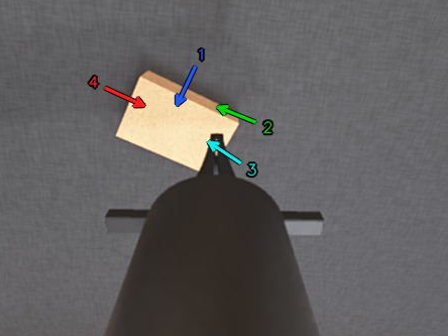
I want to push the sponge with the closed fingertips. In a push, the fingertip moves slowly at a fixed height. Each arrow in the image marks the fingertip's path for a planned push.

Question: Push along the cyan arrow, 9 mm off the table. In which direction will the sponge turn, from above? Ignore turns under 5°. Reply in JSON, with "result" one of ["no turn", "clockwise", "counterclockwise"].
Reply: {"result": "no turn"}
